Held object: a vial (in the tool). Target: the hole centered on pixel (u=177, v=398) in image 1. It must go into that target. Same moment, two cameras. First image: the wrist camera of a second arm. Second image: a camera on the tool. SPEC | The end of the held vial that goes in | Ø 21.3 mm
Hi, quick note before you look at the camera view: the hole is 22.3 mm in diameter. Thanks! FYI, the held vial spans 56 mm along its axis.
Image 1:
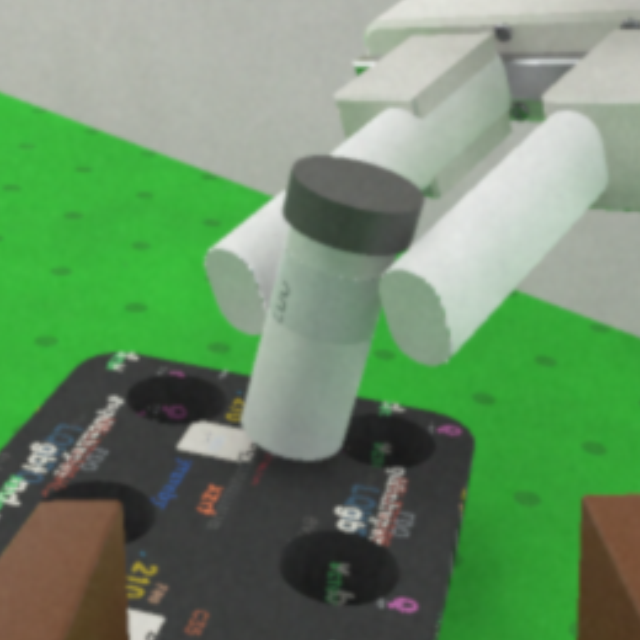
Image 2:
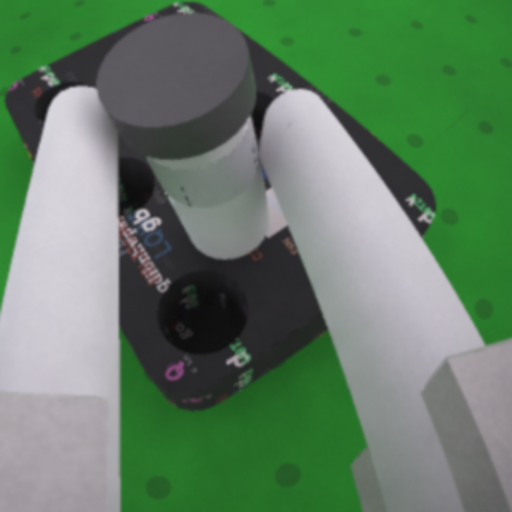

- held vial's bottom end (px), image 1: (291, 433)
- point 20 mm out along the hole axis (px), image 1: (181, 317)
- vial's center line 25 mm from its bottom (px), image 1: (319, 328)
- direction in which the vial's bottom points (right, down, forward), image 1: [-0.23, 0.87, 0.43]
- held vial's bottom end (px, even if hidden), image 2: (229, 221)
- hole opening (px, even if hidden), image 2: (347, 213)
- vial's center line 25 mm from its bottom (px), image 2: (210, 168)
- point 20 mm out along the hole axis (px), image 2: (360, 167)
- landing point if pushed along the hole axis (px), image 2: (229, 233)
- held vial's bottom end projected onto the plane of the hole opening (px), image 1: (288, 457)
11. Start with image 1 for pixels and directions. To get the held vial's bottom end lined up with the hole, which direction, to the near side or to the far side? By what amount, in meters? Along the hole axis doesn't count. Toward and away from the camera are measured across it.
0.0212 m to the far side
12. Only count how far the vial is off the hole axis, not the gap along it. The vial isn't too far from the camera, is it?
No, it isn't.
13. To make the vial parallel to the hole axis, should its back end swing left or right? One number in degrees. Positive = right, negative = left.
-8
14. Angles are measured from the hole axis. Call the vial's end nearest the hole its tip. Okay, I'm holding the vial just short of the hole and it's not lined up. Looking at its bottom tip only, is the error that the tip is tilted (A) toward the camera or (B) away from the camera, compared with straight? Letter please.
B
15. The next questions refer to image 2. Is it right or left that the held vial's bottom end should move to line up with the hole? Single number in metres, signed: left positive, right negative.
-0.0310
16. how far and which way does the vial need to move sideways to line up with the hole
31.0 mm right
